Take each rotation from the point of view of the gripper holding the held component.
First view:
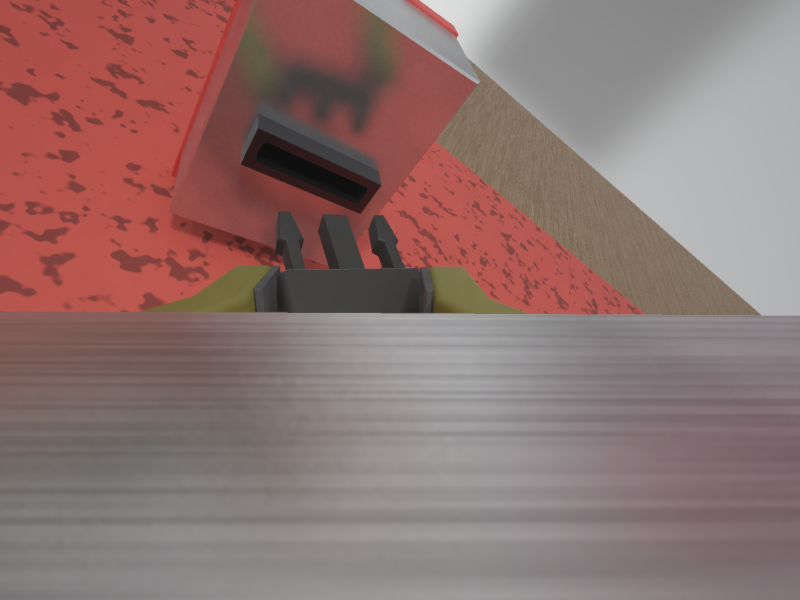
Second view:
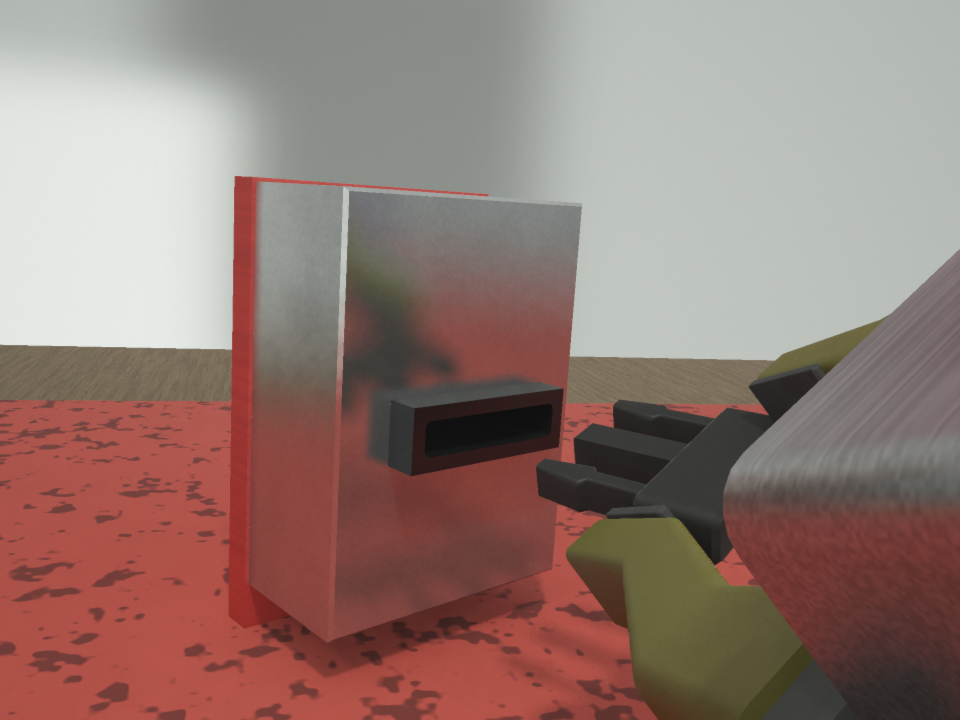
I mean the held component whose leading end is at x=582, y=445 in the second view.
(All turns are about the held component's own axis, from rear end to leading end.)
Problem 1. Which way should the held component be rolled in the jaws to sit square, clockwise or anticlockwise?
Anticlockwise
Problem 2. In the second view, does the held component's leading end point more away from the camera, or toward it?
Away
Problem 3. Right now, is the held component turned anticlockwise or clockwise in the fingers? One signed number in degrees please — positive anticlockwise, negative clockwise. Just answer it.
-20
